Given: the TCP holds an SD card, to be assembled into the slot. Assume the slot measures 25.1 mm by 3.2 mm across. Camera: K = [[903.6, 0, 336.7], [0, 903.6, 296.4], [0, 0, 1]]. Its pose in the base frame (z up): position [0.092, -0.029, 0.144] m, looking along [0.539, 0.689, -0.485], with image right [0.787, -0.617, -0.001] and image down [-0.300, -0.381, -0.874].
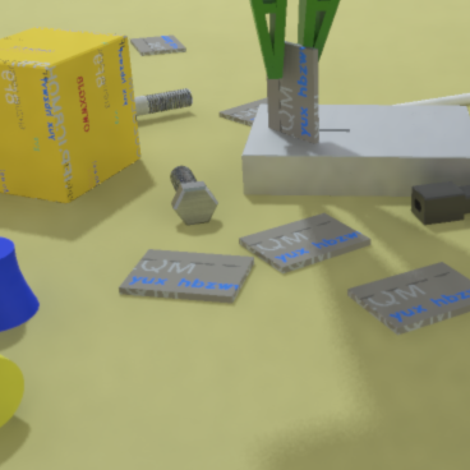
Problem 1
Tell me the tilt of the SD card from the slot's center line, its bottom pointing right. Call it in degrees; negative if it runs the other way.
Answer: 0

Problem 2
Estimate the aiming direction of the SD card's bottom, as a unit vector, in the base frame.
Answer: [0.00, 0.00, -1.00]

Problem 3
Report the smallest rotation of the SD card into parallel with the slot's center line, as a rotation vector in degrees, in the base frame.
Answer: [0, 0, 0]

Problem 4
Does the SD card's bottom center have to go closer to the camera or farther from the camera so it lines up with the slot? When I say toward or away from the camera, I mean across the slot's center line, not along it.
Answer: Farther

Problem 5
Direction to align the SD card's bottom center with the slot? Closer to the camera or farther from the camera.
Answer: Farther

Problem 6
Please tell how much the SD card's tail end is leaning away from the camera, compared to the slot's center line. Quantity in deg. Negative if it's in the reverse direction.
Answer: 0

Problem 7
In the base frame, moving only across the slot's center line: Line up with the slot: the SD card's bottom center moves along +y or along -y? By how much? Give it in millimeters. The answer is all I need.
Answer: 0.4 mm +y

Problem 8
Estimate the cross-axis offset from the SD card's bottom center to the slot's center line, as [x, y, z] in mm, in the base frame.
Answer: [9.6, 0.4, 0.0]

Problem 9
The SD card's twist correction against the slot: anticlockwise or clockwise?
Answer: The twist correction is anticlockwise.

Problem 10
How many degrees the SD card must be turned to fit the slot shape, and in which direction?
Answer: 43° counterclockwise

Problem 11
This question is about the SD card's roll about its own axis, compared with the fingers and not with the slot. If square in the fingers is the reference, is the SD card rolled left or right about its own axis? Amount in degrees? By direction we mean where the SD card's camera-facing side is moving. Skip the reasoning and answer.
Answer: 30° right
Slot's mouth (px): (314, 130)
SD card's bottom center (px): (293, 135)
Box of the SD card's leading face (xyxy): [268, 127, 319, 144]
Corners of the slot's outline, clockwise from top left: (279, 128), (349, 128), (349, 131), (278, 131)
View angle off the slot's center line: 71°
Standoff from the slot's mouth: 0.2 mm
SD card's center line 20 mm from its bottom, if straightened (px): (291, 78)
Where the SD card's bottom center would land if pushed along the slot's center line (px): (293, 135)
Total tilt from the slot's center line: 0°
